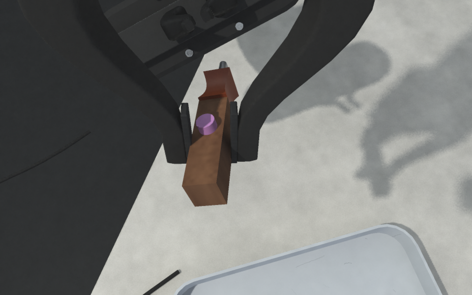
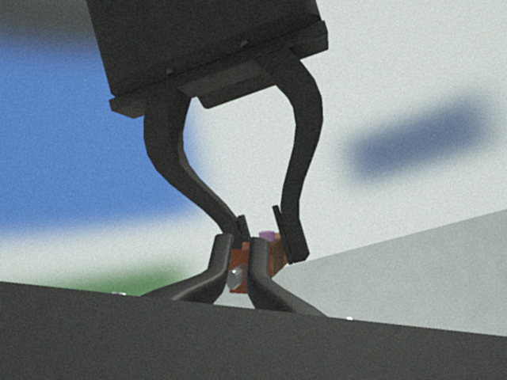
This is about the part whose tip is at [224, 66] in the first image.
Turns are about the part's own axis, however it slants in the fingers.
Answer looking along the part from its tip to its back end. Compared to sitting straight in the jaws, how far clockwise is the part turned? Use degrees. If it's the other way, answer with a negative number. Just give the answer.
15.0
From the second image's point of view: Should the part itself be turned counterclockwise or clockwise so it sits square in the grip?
Counterclockwise
